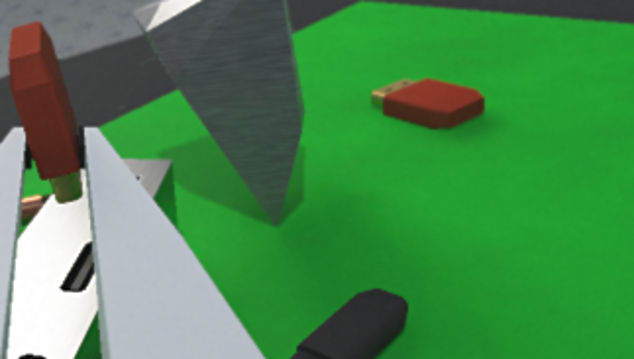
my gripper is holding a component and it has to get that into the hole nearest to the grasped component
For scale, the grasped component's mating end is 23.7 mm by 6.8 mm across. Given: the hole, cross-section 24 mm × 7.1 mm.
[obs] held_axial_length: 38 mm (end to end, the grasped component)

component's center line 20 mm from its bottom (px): (46, 108)
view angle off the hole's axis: 58°
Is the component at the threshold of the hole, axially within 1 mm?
no
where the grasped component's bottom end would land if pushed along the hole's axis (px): (79, 257)
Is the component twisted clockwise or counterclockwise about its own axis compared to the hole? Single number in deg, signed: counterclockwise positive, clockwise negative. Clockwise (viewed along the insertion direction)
20
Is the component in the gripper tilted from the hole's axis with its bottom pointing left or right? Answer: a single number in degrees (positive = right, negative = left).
8
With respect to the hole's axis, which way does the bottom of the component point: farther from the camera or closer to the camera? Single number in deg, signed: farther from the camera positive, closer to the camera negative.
3
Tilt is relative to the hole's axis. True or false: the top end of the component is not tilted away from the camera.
True
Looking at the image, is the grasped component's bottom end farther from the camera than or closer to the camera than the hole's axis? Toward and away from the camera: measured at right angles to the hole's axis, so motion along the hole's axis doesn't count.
farther
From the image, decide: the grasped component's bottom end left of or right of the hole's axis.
left
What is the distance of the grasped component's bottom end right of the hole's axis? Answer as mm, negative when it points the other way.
-1.1
